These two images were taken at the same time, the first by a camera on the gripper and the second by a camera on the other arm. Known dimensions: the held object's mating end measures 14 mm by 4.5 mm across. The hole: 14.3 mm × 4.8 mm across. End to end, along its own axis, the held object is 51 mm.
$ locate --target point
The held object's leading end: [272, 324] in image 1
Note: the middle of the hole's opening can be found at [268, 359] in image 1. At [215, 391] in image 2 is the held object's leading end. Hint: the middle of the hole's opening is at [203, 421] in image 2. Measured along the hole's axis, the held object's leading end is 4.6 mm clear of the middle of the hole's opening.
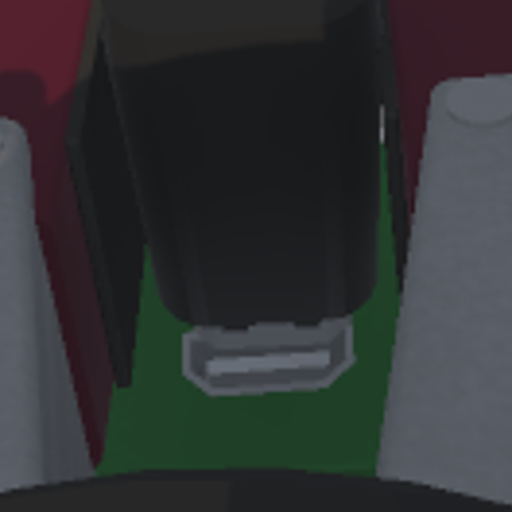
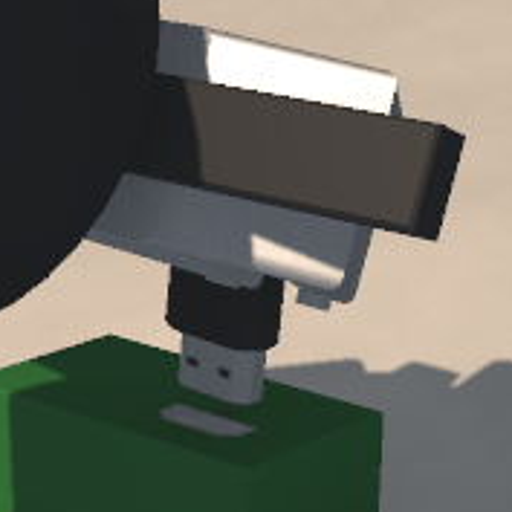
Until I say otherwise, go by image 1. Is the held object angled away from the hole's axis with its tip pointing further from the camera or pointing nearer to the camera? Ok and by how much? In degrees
nearer, 2 deg

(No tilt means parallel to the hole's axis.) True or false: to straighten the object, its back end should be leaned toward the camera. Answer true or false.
true

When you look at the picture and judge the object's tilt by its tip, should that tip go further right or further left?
The tip should go further right.

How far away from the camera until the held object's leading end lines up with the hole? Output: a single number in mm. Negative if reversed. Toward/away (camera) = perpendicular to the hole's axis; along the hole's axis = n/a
-1
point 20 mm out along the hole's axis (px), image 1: [243, 263]
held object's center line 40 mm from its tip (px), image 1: [246, 68]
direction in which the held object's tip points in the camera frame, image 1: [0.03, 0.66, 0.75]
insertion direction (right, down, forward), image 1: [0.08, 0.62, 0.78]
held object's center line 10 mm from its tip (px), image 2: [221, 327]
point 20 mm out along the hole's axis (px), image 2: [207, 292]
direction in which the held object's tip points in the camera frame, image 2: [-0.12, 0.97, 0.22]
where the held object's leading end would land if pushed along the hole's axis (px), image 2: [214, 420]
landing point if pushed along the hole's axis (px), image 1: [277, 344]
